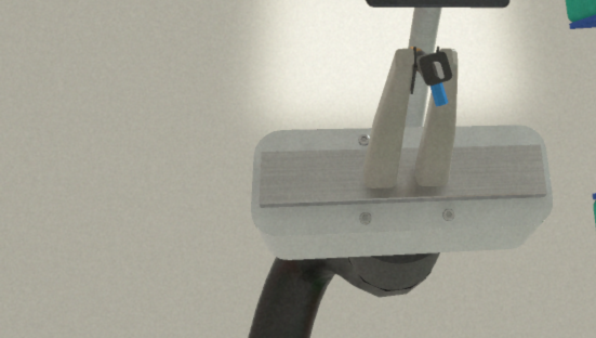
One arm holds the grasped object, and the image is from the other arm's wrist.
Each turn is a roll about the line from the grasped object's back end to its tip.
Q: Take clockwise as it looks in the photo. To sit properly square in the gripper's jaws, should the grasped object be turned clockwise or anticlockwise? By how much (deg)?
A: clockwise, 17°

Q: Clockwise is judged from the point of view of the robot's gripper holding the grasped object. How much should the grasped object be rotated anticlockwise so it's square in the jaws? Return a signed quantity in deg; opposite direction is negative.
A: 17
